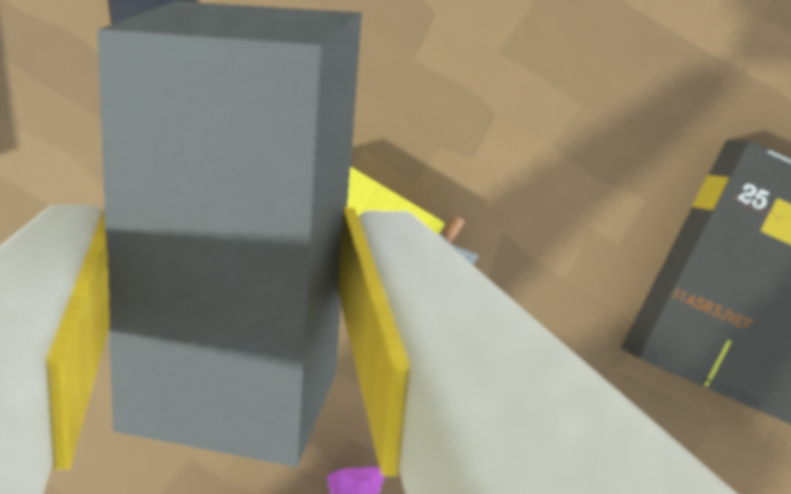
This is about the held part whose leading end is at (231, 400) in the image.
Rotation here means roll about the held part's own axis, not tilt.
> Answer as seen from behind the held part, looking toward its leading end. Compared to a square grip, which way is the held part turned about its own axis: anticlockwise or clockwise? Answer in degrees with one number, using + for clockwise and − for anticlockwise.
17

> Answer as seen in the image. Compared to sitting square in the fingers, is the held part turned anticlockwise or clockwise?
Clockwise

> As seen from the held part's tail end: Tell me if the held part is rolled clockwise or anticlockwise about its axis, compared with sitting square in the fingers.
Clockwise
